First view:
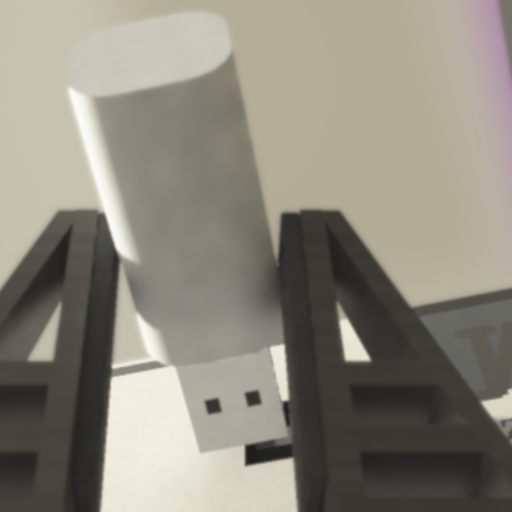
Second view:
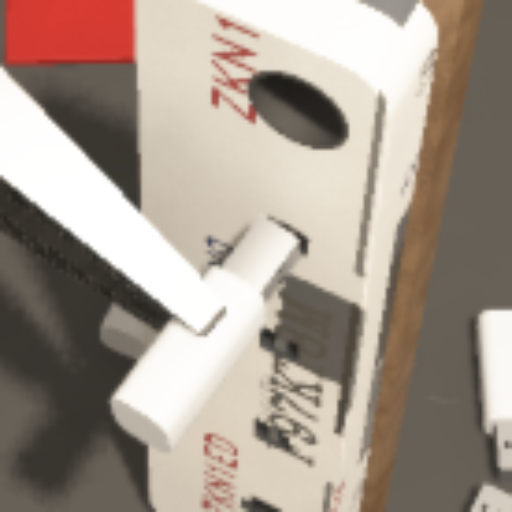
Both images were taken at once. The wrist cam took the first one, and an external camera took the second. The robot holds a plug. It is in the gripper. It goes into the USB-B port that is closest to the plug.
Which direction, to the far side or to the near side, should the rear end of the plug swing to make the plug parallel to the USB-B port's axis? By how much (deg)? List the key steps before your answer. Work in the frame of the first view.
If it were straight, the plug would be seen about 50° from end-on
It's seen about 43° from end-on
Its rear end leans 50 - 43 = 7° to the near side, so its leading end points to the far side
So: 7° to the far side
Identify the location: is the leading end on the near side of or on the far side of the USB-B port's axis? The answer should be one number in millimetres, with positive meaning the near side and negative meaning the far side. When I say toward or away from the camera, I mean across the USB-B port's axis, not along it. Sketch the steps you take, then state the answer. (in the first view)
The first view: leading end at (240, 415), USB-B port at (288, 428)
The second view: leading end at (281, 237), USB-B port at (287, 238)
Let g be the gap along the axis, d the offset away from the first view's camera, and s the offset to the right in the first view
s ≈ -3.9 mm
In the first view it looks 2.3 mm out along the axis: 0.75 g + 0.66 d + 0.02 s = 2.3
In the second view it looks 0.4 mm out along the axis: 0.88 g - 0.19 d + 0.43 s = 0.4
Solving: g = 2.5 mm, d = 0.7 mm
So: -0.7
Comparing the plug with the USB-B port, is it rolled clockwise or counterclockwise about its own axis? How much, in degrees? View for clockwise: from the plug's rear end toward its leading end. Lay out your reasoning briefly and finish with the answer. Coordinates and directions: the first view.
Across its leading end, its midline runs from (197, 423) to (282, 406)
Matched to the USB-B port, that would run from (197, 420) to (283, 409)
So it's rolled about 5° counterclockwise
So: 5° counterclockwise
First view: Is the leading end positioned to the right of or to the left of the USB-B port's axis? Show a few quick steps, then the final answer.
Leading end at (240, 415), USB-B port at (288, 428)
Gap along the axis ≈ 2.5 mm
Pushed straight in, it lands at (246, 436)
Its miss has a component of 41.8 px left
Scale that way ≈ 10.79 px/mm
Offset = 41.8 / 10.79 = 3.9 mm
So: Left
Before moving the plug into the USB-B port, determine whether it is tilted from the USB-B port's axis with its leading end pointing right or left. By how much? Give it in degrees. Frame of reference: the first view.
3° left
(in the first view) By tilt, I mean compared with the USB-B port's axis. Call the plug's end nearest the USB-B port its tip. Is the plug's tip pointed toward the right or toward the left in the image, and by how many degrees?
Toward the left, 3°
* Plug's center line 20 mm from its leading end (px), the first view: (198, 248)
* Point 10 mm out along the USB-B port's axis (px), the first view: (262, 343)
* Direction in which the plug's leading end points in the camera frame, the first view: [0.19, 0.85, 0.49]
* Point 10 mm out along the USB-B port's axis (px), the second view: (259, 285)
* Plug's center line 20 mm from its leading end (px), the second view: (210, 332)
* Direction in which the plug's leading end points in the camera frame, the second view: [0.55, -0.72, 0.42]
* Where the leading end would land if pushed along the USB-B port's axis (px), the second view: (288, 225)
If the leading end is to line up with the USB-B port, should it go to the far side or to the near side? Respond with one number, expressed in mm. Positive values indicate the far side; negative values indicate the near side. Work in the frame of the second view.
3.8
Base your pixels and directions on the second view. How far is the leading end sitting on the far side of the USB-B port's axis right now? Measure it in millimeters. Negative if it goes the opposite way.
-3.8
